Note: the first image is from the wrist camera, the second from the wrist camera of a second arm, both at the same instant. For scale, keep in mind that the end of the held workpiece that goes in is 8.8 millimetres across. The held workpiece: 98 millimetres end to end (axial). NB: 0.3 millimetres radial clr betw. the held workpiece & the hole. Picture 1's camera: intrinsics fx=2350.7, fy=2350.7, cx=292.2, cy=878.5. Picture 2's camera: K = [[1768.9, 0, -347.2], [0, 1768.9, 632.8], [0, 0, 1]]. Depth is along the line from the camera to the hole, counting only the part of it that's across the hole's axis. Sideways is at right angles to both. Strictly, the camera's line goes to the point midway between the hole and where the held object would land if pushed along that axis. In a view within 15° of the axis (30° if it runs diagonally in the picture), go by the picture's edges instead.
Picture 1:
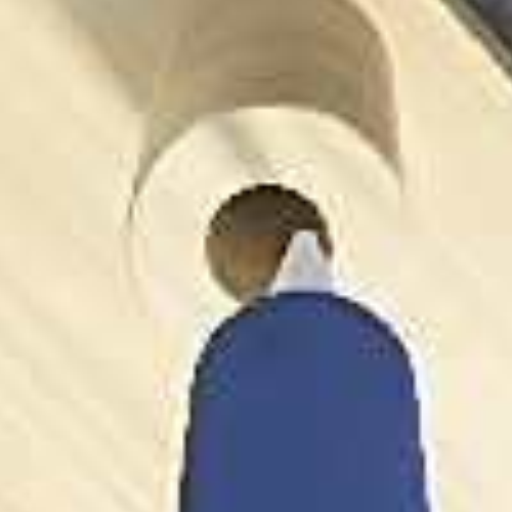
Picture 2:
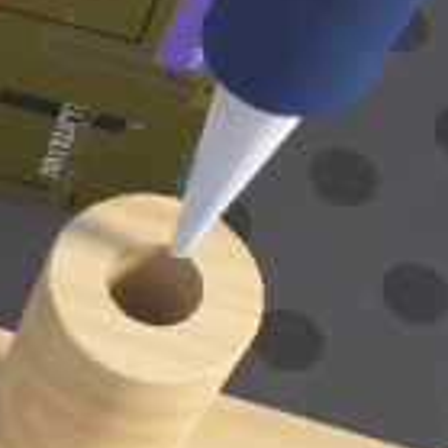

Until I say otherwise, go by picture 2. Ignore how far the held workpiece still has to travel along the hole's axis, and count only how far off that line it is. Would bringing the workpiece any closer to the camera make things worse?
No

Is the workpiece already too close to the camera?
No

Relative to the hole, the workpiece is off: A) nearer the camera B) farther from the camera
B
